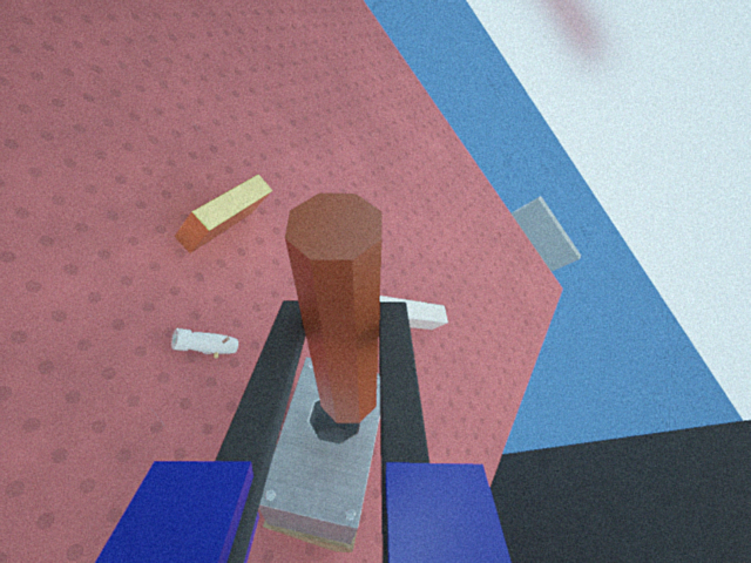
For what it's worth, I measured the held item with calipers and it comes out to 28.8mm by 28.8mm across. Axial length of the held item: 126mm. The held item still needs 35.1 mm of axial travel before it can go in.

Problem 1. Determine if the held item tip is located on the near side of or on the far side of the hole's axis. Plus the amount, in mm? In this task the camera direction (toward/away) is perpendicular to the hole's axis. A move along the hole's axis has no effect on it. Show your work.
Tip at [349, 396], hole at [335, 416]
Gap along the axis ≈ 35.1 mm
Pushed straight in, it lands at [345, 419]
Its miss has a component of 1.7 px to the near side
Scale that way ≈ 1.65 px/mm
Offset = 1.7 / 1.65 = 1.0 mm
Final answer: Near side, 1.0 mm
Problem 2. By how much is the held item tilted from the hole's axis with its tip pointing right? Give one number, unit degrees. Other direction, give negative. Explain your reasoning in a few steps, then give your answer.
Tip at [349, 396]
50 mm back along its center line: [345, 348]
If it were straight, that would be at [355, 350]
The difference has a component of 10.6 px left
At about 2.27 px/mm, that's 10.6 / 2.27 = 4.7 mm
Its rear end leans asin(4.7 / 50) = 5° that way, so its tip points right
Final answer: 5
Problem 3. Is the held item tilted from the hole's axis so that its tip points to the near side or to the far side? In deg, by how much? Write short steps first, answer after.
Tip at [349, 396]
50 mm back along its center line: [345, 348]
If it were straight, that would be at [355, 350]
The difference has a component of 0.7 px to the far side
At about 2.01 px/mm, that's 0.7 / 2.01 = 0.3 mm
Its rear end leans asin(0.3 / 50) = 0° that way
Final answer: 0 degrees
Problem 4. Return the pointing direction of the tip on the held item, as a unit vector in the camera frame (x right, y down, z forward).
[-0.01, 0.62, 0.79]
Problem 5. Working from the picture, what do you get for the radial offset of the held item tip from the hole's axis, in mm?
6.4 mm
